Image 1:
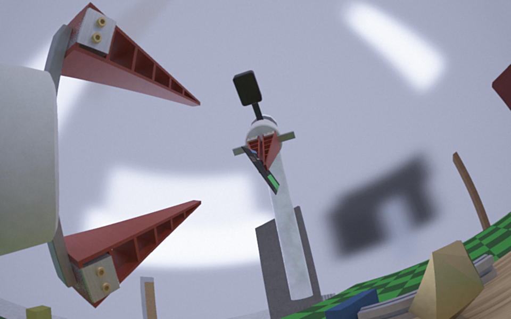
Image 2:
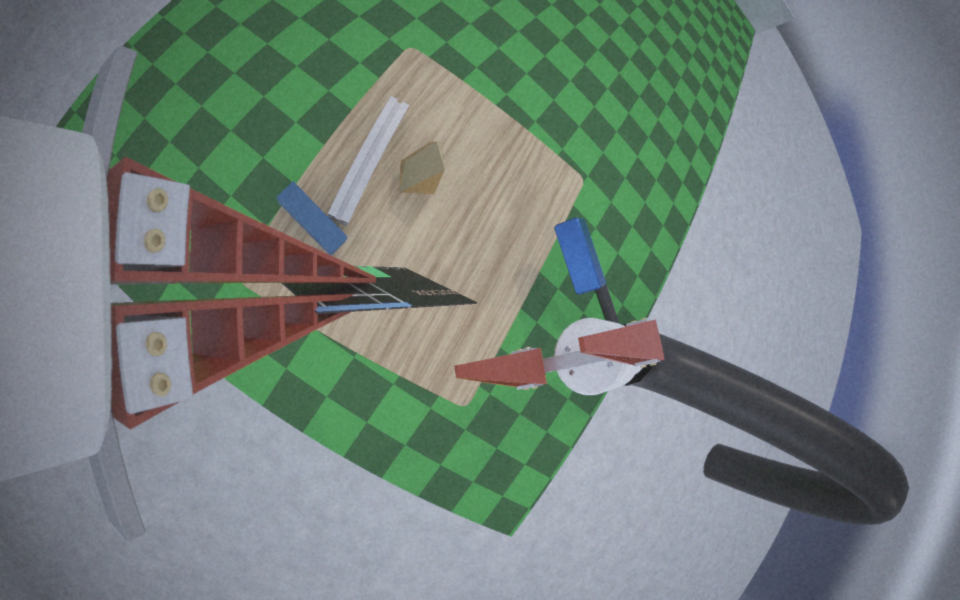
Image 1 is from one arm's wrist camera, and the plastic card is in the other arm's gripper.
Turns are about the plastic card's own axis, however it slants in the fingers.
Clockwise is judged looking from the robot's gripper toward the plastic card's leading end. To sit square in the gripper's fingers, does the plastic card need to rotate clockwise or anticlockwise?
Anticlockwise
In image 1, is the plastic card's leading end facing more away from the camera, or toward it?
Toward
